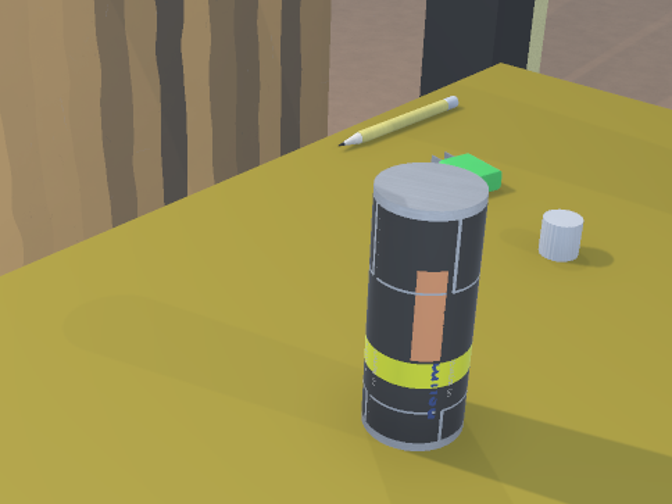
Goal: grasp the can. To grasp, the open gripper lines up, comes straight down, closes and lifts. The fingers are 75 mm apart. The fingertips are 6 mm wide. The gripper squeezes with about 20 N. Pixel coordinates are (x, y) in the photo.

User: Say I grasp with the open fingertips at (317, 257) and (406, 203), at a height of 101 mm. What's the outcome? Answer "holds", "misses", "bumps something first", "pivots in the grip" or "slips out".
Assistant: slips out
